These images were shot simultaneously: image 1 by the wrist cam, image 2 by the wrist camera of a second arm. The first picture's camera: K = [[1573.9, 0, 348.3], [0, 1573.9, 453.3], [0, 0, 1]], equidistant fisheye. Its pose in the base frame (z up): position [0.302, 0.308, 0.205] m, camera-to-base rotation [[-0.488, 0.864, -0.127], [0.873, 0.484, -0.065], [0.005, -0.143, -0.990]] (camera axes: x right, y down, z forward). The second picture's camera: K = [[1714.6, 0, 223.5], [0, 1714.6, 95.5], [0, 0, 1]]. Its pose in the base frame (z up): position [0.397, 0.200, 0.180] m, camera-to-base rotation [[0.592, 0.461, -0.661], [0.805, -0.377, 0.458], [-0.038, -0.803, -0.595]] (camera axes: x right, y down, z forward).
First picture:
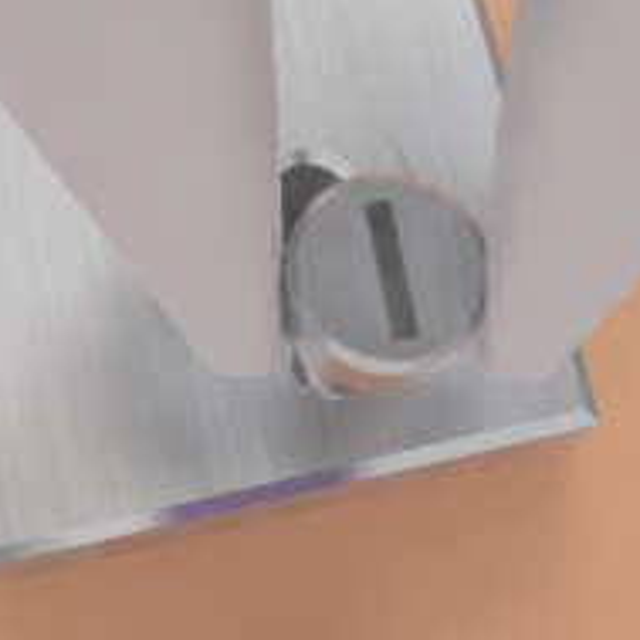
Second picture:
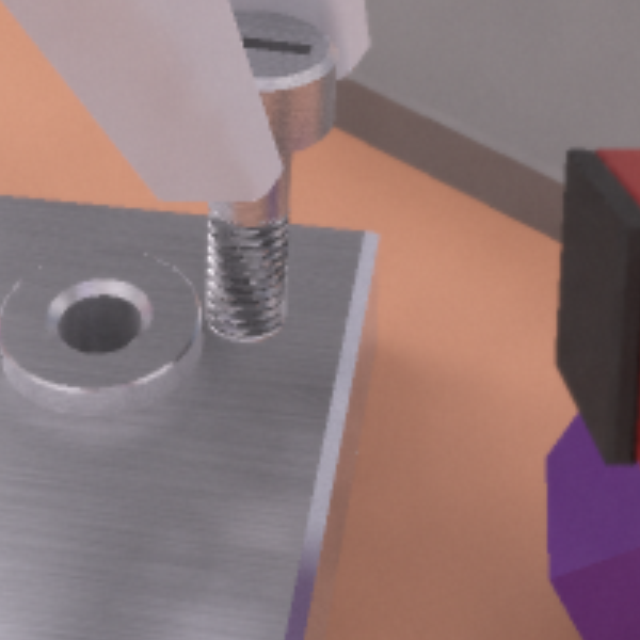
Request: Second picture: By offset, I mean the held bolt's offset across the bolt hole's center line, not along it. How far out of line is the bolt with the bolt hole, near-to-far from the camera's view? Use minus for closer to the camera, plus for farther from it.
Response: -6.9 mm
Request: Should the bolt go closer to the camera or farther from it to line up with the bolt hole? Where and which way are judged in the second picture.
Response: Farther
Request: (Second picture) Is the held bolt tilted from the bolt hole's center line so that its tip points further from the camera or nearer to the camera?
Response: nearer
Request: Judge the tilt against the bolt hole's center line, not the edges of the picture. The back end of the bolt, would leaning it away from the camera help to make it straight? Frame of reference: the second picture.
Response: No
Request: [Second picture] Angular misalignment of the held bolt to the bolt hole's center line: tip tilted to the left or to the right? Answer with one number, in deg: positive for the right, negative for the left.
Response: -4
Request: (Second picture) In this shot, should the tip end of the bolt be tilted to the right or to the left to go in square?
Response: It should be tilted to the right.
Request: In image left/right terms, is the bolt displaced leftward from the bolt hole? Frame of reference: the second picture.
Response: No
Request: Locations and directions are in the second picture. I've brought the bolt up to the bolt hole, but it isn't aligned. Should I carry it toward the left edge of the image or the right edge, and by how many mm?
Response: The left edge, 18.4 mm
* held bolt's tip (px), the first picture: [330, 357]
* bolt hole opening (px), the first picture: [306, 203]
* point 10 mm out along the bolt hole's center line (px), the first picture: [305, 176]
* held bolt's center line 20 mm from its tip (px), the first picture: [358, 316]
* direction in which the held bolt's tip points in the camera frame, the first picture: [-0.15, 0.15, 0.98]
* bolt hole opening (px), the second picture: [99, 315]
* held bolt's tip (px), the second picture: [245, 320]
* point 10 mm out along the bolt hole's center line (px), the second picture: [92, 257]
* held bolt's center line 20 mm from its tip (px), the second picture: [249, 182]
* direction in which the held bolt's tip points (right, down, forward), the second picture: [-0.02, 0.88, 0.48]
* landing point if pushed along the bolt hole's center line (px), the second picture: [246, 341]
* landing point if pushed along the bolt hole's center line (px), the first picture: [330, 363]
